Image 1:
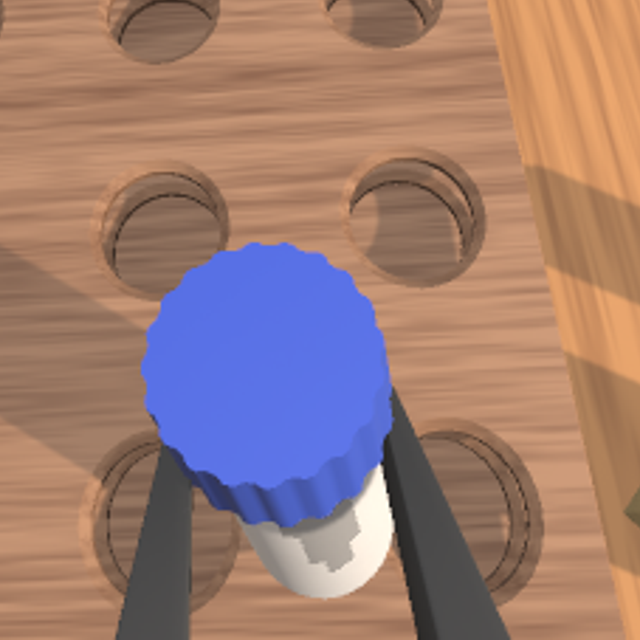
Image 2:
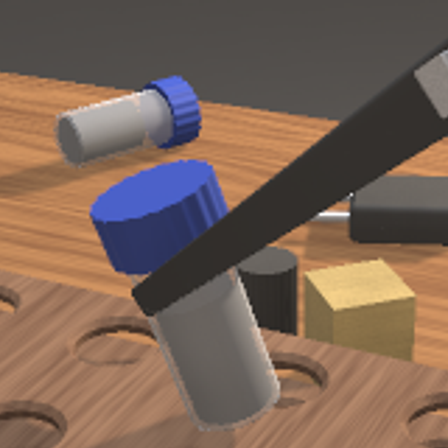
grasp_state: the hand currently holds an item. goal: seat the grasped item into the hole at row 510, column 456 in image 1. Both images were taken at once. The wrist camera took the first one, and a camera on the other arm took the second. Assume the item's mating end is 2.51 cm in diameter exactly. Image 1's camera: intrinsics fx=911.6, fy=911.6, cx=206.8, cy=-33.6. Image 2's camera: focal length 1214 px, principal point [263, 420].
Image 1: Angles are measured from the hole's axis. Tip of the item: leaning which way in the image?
Right

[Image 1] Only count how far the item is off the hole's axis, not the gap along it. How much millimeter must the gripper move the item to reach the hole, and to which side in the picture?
24 mm to the right

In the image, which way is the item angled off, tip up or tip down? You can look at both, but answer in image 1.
Tip down

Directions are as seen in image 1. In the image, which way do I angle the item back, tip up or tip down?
Tip up
